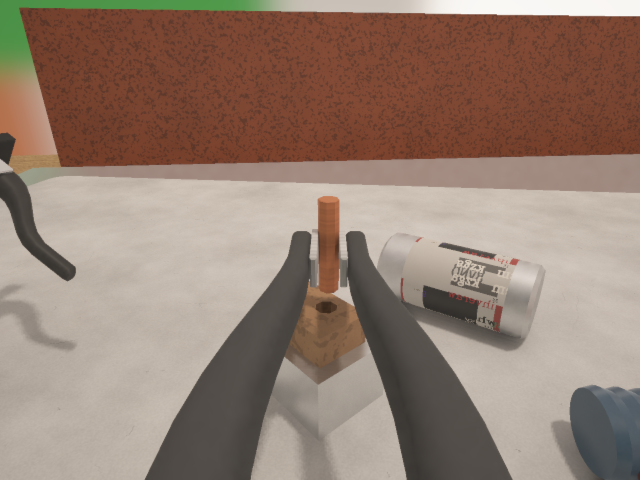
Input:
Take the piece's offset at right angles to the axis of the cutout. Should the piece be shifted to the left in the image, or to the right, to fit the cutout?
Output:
It should be shifted to the left.

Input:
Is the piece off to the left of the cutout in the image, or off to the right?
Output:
It's off to the right.

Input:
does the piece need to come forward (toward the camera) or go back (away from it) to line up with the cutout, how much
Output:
forward, 2 mm

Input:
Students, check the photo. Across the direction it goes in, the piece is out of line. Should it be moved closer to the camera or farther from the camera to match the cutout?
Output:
Closer

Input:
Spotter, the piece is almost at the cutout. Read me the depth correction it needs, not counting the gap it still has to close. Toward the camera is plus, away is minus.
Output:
+2 mm
